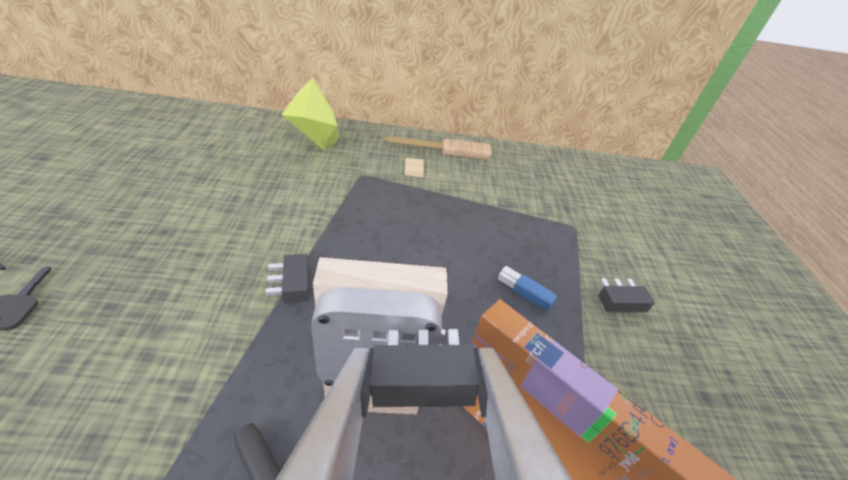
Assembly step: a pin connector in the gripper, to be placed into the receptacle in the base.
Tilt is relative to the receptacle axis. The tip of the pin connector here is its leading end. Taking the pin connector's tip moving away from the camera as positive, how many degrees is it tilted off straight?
9.0°
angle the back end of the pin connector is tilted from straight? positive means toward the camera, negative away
+9.0°
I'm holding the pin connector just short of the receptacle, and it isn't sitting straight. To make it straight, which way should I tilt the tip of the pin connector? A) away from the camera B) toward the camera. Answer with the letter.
B
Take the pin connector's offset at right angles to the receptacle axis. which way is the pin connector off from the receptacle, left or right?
right
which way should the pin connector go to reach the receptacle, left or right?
left
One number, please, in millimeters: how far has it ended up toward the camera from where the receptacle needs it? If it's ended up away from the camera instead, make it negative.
+6.7 mm
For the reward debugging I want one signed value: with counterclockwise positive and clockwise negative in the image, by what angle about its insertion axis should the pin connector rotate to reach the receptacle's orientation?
-6.9°
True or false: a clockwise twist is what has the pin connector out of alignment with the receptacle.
False
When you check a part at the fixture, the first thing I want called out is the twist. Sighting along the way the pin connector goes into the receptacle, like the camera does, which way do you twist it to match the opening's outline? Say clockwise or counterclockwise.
clockwise
